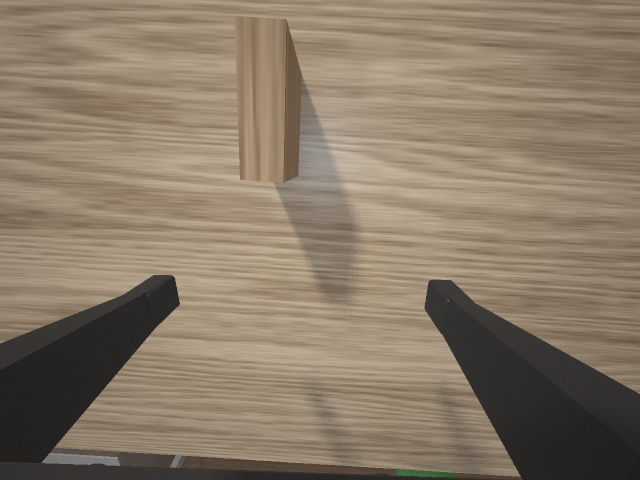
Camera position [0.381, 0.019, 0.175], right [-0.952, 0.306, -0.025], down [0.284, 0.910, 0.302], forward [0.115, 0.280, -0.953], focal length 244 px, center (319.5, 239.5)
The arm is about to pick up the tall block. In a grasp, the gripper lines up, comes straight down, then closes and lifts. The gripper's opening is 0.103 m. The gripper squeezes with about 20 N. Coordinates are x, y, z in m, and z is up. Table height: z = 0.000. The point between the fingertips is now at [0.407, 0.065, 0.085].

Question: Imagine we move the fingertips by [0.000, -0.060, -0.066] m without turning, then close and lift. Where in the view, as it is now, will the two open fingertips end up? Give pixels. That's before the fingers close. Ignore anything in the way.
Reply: [195, 152] and [365, 153]

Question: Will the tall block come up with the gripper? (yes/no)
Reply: yes

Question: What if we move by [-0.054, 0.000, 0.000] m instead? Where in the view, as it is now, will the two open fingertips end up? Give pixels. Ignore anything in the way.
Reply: [298, 255] and [565, 259]

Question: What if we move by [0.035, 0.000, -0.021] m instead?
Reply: [142, 287] and [340, 291]
